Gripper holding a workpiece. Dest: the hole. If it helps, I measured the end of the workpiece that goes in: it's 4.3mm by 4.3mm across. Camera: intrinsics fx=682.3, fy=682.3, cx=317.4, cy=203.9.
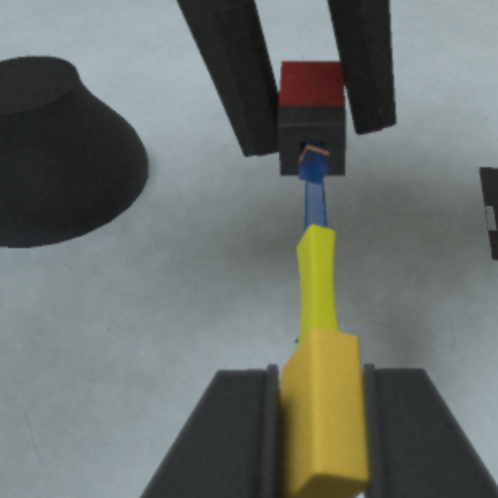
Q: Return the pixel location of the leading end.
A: [313, 146]
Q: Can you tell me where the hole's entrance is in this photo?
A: [312, 151]
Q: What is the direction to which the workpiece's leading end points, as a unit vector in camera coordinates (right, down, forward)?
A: [-0.02, -0.68, 0.73]
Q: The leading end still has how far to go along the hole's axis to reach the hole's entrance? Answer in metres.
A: 0.0025 m
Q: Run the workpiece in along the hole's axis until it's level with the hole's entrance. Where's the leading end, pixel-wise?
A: [313, 138]
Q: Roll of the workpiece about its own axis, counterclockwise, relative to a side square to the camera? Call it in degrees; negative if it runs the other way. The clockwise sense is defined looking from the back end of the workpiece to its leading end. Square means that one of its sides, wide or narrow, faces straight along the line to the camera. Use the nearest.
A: -25
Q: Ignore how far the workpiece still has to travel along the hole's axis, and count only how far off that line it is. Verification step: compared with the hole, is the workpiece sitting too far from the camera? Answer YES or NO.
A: NO
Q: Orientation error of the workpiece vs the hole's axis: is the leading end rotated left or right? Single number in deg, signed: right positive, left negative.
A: -1
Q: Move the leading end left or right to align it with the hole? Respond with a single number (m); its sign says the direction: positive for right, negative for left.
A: -0.0002
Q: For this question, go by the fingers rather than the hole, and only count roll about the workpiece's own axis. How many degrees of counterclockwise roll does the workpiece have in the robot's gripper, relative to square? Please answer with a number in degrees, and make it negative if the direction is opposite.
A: -24
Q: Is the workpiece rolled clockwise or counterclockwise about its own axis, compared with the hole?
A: Clockwise
